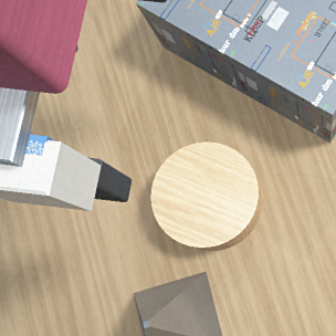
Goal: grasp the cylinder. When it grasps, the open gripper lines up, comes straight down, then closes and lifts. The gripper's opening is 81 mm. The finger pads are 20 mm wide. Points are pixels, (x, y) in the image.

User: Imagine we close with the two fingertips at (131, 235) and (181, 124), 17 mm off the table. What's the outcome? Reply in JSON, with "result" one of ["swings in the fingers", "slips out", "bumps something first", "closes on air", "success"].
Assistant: {"result": "slips out"}
